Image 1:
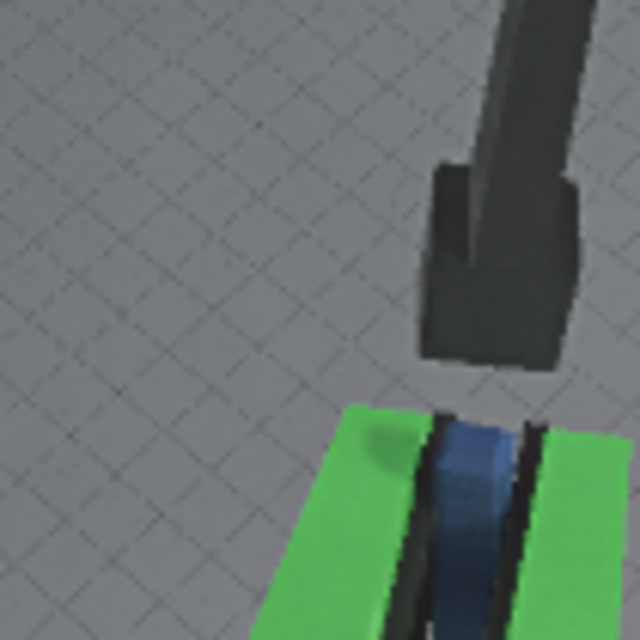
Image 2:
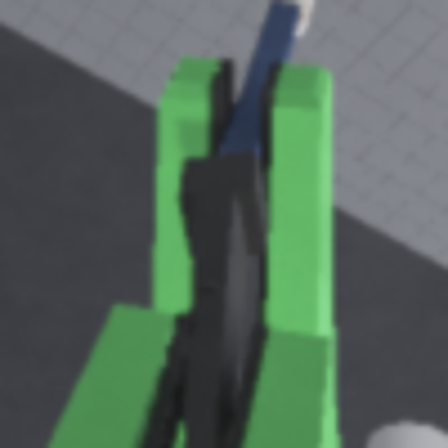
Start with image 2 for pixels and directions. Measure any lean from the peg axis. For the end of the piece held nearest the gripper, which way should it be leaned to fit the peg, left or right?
left

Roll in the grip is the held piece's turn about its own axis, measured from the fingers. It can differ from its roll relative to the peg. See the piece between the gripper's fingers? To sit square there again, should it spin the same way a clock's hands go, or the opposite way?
It should spin the same way as a clock's hands, by 13.4°.

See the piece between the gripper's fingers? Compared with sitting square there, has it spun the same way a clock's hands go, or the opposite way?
It has spun the opposite way to a clock's hands, by 13.4°.

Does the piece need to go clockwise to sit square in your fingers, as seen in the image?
Yes

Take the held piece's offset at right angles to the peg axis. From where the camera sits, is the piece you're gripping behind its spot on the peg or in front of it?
In front

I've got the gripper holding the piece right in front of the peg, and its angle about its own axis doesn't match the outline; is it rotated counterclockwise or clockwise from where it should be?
It's rotated 13.3° counterclockwise from where it should be.

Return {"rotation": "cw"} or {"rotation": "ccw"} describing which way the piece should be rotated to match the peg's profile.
{"rotation": "cw"}
